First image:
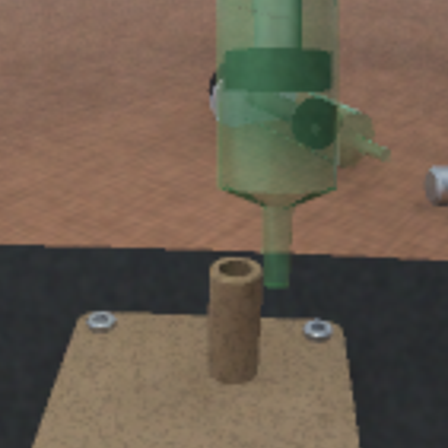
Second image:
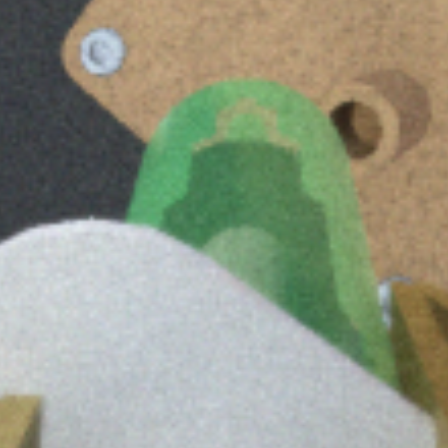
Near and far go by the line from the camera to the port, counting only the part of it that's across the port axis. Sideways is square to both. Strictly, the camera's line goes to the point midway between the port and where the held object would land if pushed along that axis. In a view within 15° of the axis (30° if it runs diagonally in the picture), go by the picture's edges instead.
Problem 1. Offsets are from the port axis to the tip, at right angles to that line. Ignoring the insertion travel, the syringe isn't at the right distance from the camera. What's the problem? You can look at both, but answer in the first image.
It's too close to the camera.
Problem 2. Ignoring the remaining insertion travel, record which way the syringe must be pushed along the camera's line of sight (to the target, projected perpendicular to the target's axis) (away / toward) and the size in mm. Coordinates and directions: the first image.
Away, 8.4 mm
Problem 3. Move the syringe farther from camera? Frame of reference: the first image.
Yes
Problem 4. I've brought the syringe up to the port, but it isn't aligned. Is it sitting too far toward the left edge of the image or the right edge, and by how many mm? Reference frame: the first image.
The right edge, 7.1 mm
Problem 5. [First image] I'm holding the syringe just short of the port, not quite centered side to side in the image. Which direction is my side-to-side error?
Rightward.
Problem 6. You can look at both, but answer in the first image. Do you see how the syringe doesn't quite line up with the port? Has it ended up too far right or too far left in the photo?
It's ended up too far right.
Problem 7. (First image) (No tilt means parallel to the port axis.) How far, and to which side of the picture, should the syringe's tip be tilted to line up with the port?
2° to the left
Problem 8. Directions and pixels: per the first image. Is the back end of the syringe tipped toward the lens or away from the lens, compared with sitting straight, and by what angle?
Away from the lens, 18°
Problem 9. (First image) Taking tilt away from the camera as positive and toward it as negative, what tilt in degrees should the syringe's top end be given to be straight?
-18°
